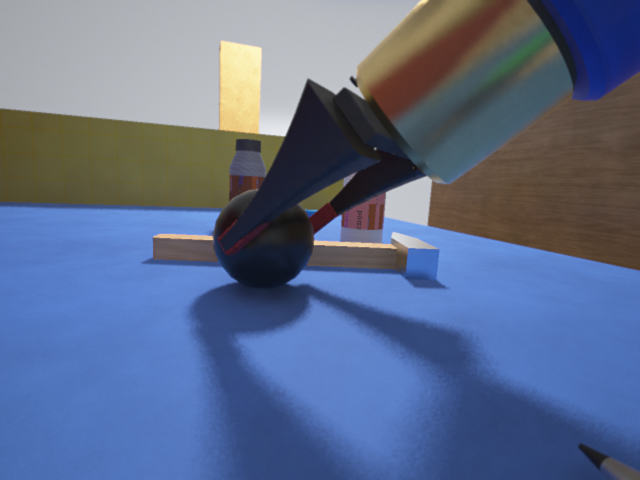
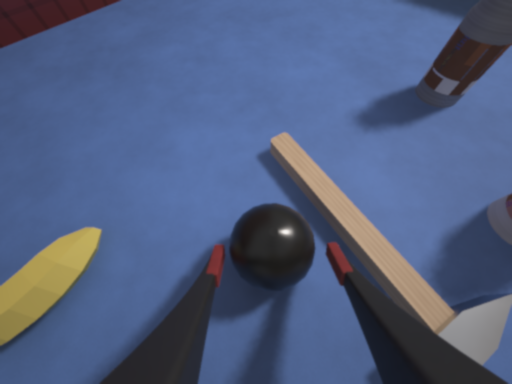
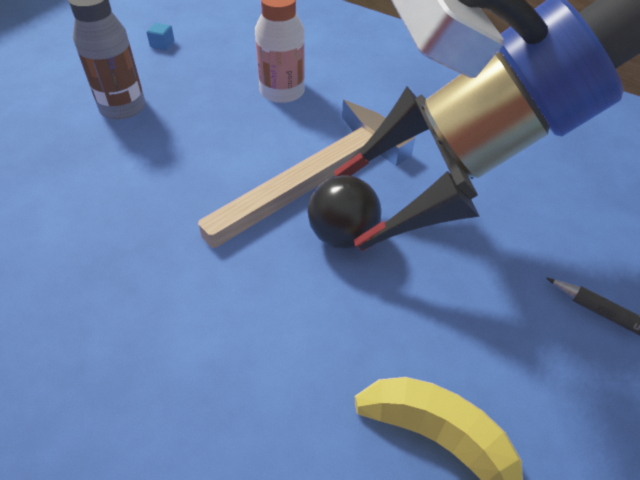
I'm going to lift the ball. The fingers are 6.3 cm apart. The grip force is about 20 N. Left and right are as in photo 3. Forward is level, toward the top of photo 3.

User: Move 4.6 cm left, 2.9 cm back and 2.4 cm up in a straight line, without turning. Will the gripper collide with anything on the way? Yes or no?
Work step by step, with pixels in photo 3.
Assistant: Path of the gripper's tip: (347, 209) to (281, 215)
Height above the table: 2.7 cm to 5.1 cm
Nothing is in the way.
Answer: No
